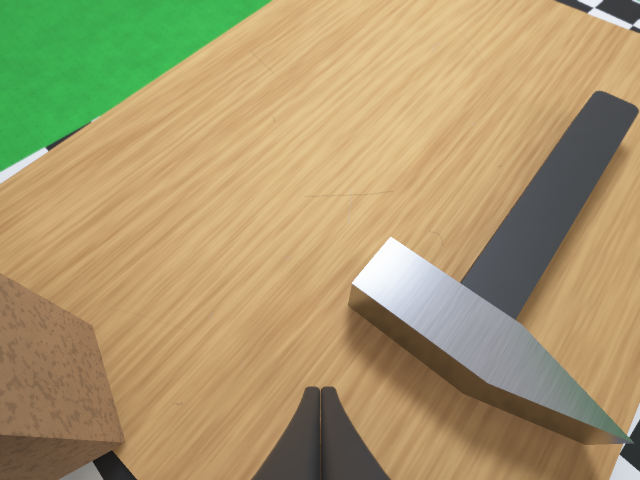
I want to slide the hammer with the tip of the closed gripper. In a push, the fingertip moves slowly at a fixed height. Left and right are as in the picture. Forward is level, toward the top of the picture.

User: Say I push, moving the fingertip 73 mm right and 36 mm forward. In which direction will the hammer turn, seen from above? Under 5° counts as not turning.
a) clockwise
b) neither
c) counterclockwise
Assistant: b
